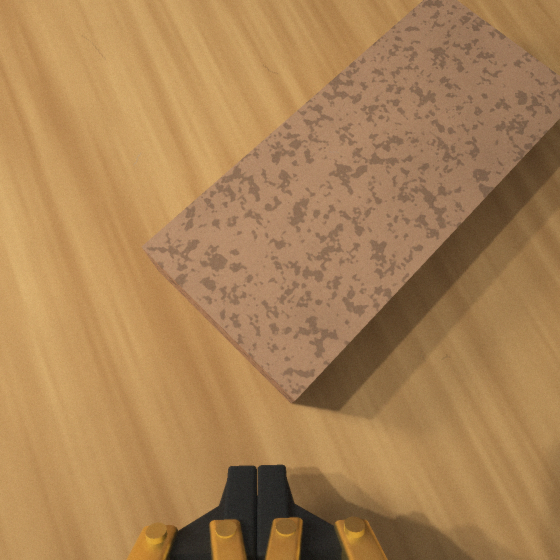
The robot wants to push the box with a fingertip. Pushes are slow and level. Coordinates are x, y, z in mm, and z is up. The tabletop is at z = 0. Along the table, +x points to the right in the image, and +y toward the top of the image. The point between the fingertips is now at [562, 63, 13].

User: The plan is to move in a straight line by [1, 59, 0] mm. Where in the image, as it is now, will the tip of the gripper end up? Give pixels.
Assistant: [261, 275]

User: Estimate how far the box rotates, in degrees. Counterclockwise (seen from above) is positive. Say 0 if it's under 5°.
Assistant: -11
